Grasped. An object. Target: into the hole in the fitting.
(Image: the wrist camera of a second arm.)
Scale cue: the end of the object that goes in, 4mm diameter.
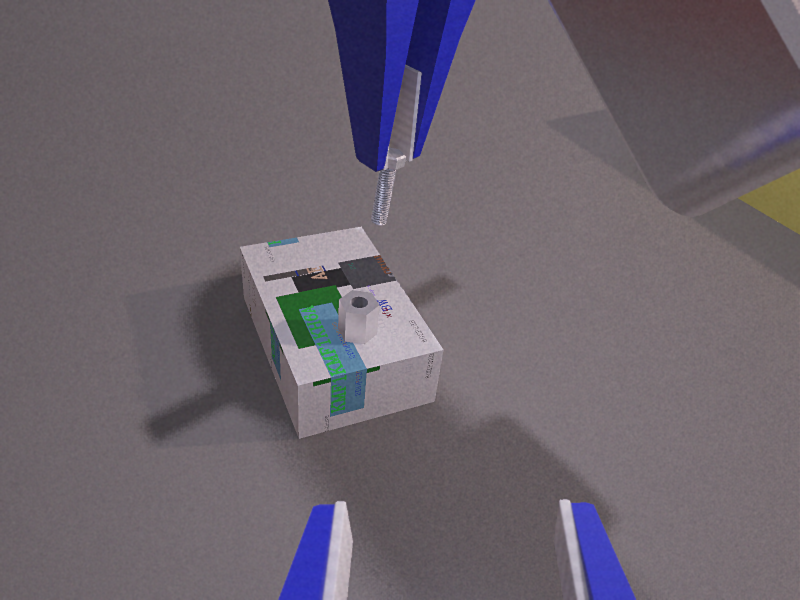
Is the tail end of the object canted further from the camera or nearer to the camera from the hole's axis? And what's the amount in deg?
Further, 5°
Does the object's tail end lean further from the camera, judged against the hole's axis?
Yes
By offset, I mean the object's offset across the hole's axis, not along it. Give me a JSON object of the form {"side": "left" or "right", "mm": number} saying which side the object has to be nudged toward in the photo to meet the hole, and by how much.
{"side": "left", "mm": 4}
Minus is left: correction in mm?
-4 mm
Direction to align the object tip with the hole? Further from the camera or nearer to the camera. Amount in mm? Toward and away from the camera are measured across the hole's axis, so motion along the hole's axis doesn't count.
Further, 4 mm
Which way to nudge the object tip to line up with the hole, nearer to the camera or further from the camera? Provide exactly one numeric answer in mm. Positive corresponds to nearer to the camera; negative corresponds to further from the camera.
-4
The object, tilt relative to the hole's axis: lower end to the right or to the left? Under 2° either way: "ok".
Left
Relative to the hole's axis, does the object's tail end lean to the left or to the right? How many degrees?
Right, 6°
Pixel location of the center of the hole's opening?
(359, 302)
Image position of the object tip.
(378, 221)
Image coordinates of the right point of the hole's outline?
(368, 302)
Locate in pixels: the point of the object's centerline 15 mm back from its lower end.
(388, 165)
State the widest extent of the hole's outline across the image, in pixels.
18 px
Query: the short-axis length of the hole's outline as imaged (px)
11 px
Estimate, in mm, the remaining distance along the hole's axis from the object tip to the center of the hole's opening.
30 mm
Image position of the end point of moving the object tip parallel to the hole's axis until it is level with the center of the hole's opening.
(371, 313)
